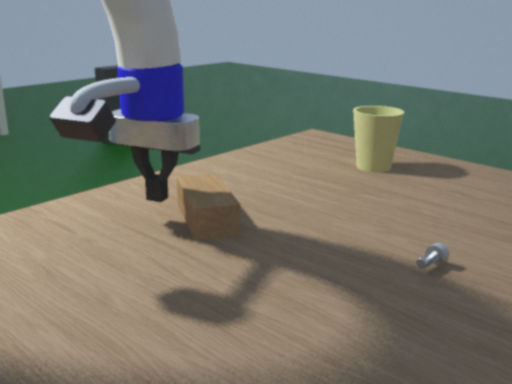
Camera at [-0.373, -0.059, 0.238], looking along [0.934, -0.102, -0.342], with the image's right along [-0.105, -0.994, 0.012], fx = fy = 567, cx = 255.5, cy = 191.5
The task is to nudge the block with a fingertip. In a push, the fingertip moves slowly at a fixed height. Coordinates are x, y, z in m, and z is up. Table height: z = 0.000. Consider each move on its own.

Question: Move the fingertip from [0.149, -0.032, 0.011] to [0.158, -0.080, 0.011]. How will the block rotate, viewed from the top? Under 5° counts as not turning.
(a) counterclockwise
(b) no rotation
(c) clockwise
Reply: a

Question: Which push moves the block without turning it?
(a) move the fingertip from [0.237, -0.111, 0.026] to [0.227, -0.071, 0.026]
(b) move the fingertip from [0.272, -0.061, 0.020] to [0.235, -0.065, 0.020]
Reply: (b)

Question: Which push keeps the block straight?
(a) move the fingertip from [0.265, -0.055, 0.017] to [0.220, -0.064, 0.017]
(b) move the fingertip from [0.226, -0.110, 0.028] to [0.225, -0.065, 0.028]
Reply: (a)

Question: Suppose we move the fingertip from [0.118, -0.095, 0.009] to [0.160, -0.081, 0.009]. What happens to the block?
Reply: It slides along with almost no turn.

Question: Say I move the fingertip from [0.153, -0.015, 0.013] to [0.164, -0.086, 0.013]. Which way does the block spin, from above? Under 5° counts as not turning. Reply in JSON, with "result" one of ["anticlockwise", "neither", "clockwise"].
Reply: {"result": "anticlockwise"}

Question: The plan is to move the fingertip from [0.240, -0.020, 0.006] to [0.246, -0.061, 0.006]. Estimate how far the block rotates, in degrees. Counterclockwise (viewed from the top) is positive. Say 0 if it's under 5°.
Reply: -29

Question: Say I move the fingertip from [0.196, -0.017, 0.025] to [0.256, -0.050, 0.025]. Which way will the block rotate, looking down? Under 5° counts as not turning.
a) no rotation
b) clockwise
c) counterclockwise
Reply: b
